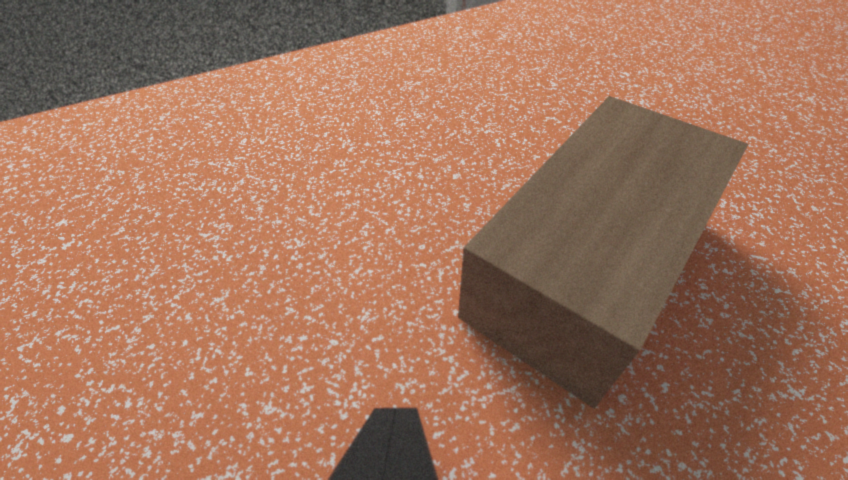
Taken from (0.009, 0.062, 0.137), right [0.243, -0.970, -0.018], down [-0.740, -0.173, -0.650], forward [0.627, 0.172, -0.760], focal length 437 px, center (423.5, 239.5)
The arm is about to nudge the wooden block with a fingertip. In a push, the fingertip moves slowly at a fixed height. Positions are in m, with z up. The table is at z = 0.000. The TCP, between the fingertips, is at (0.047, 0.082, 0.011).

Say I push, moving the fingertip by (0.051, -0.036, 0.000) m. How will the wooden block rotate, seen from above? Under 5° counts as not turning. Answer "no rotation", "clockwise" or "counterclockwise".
no rotation
